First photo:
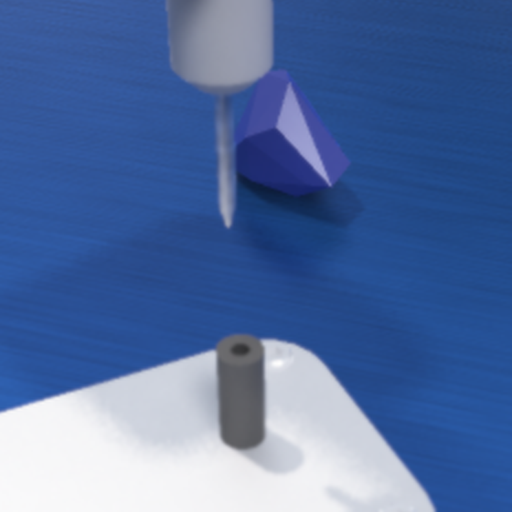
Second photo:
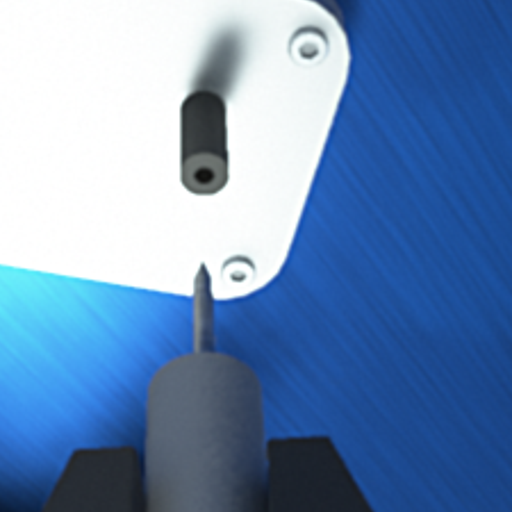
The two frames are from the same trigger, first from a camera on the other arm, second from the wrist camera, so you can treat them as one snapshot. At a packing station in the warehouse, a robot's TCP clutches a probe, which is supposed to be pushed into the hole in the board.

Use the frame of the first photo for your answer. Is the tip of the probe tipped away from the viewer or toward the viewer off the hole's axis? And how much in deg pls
0 degrees

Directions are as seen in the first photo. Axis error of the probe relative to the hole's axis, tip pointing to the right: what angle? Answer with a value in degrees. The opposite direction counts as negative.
0

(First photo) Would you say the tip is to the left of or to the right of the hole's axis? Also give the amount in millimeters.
Left, 0.9 mm

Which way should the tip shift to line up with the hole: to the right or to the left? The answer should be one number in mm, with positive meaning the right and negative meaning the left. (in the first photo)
0.9

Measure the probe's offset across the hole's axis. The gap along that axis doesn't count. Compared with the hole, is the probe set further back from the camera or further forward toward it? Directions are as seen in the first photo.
Further back

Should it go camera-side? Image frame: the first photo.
Yes.
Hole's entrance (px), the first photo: x=240, y=349
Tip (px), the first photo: x=228, y=226
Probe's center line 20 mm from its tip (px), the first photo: x=221, y=55
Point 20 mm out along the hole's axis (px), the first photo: x=235, y=202
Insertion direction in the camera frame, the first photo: [-0.01, 0.76, 0.65]
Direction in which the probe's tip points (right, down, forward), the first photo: [-0.01, 0.76, 0.65]
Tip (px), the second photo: x=202, y=261
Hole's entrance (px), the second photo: x=204, y=175
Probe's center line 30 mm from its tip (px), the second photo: x=206, y=483
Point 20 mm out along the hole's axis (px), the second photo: x=206, y=291
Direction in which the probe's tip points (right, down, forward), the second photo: [-0.02, -0.66, 0.75]
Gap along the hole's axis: 16.5 mm
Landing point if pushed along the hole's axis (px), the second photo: x=200, y=167
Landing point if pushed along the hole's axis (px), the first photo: x=232, y=346

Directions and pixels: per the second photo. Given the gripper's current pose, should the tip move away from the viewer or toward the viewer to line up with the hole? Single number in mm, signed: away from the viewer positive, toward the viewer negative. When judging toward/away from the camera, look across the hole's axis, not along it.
1.0

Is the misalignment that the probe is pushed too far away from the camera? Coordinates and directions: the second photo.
No
